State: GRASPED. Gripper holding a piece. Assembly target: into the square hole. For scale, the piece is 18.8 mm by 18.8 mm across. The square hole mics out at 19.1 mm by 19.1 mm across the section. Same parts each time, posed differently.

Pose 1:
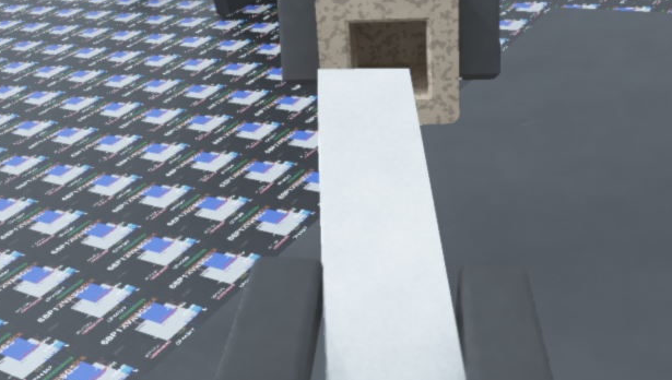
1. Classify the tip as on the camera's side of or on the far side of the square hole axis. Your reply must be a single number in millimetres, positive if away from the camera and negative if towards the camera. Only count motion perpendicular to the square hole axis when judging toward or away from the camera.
1.2
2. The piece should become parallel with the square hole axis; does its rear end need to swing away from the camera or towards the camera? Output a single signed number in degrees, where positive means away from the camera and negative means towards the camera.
-15
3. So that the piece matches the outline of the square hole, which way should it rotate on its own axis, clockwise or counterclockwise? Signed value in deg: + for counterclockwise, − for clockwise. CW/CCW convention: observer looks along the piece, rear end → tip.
4
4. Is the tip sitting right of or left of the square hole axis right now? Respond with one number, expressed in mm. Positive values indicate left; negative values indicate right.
4.8
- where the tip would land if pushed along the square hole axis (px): (369, 62)
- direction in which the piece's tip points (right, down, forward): [-0.10, -0.62, 0.78]

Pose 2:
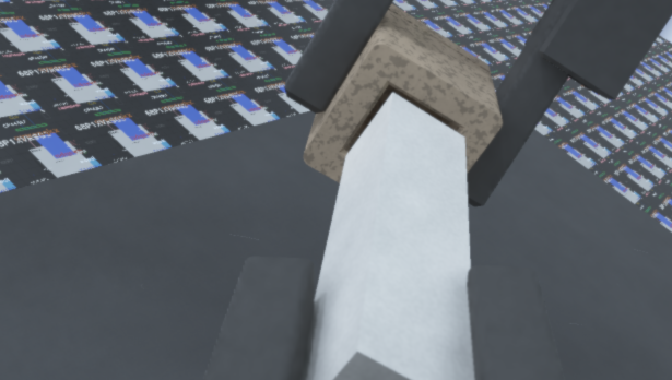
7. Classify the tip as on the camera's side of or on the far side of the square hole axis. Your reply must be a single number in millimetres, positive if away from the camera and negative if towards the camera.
-1.7
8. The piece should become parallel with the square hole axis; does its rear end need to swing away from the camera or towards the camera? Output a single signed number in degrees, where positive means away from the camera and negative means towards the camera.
-4
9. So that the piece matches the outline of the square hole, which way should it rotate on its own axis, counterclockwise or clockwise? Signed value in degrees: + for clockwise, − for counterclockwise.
-1
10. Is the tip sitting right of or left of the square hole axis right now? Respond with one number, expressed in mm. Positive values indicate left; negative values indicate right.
-0.8
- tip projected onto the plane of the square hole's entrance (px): (405, 133)
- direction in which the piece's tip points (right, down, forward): [0.05, -0.46, 0.89]

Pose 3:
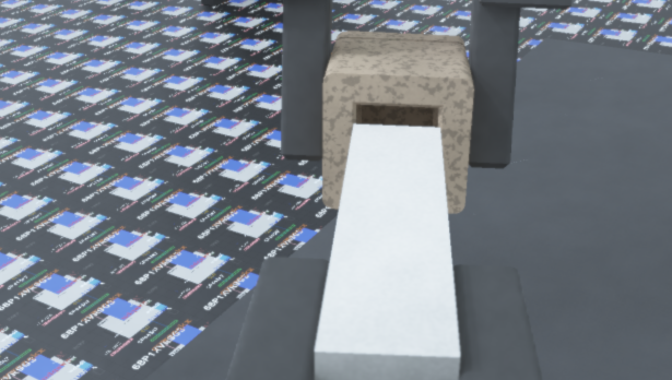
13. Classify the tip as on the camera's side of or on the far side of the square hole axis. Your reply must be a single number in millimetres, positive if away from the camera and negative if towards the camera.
0.0
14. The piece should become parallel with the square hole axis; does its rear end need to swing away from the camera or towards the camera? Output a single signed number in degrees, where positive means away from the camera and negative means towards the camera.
0
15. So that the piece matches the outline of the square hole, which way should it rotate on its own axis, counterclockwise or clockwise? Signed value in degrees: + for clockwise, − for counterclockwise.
0
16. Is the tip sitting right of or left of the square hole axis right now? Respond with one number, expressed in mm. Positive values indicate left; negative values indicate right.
0.0
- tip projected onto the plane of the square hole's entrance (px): (396, 145)
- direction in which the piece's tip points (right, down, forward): [0.01, -0.38, 0.92]

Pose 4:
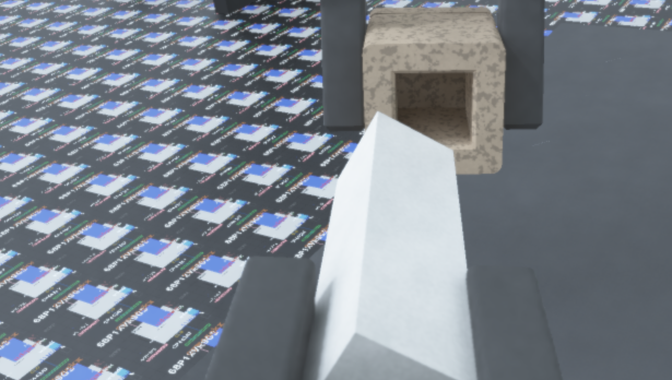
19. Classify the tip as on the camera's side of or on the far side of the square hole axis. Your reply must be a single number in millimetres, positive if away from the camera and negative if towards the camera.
3.7
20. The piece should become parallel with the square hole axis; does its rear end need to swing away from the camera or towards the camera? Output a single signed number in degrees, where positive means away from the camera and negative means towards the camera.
0
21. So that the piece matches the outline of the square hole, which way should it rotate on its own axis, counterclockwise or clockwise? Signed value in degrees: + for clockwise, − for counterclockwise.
-30
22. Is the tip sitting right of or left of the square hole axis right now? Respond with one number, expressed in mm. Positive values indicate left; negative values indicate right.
9.3
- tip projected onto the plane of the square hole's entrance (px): (396, 125)
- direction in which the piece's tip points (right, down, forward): [0.01, -0.38, 0.92]
